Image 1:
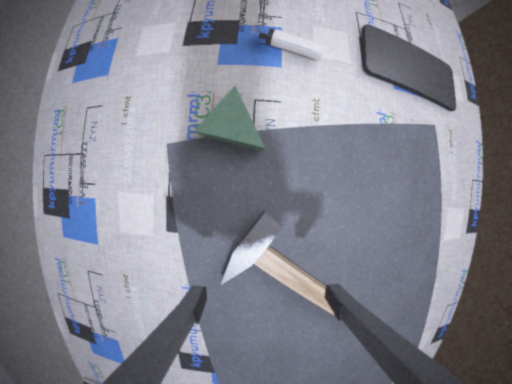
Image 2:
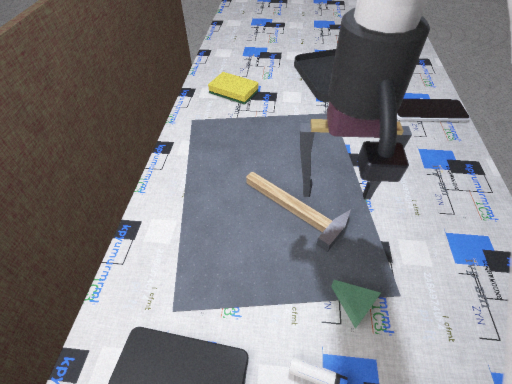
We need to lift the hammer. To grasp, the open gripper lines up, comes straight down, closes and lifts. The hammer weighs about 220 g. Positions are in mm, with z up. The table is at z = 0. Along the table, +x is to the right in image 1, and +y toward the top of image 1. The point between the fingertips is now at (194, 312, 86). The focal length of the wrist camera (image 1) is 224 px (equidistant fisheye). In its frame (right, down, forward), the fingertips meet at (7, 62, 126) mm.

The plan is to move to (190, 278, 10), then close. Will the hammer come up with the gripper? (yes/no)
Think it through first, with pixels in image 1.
Open fingertips: (218, 284) and (293, 284)
Their height above the table: 10 mm
Way in: a finger hits the hammer at (295, 291).
Answer: no
